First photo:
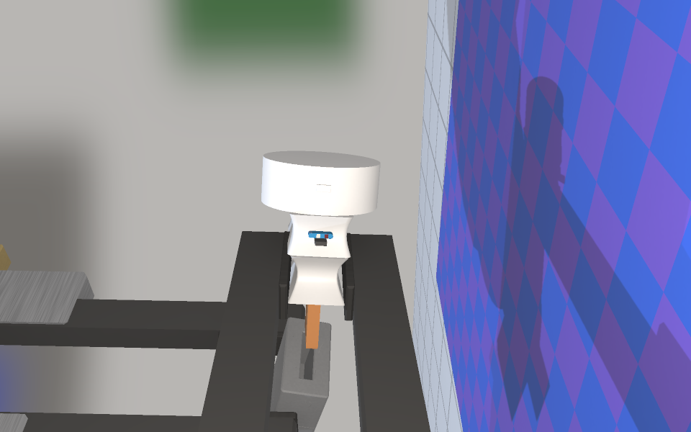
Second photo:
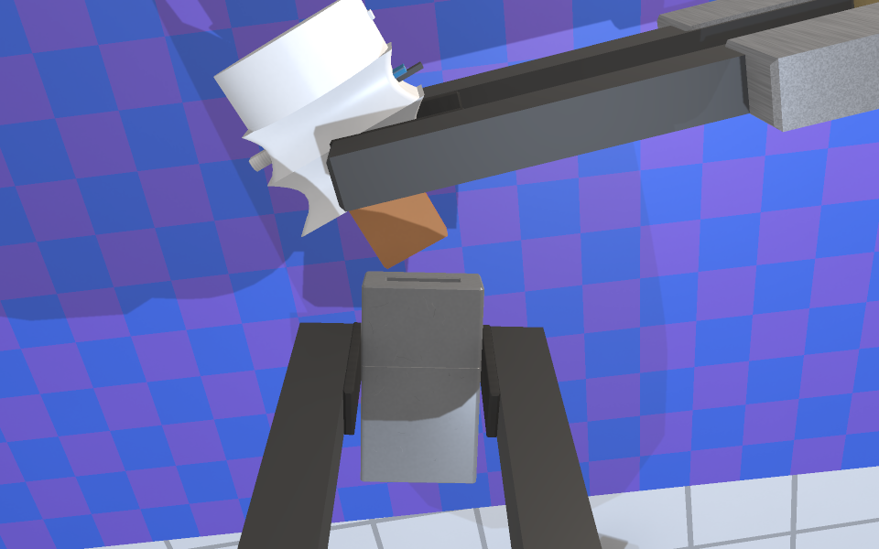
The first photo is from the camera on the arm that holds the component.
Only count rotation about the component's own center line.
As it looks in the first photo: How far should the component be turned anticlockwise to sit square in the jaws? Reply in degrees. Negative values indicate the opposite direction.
-2
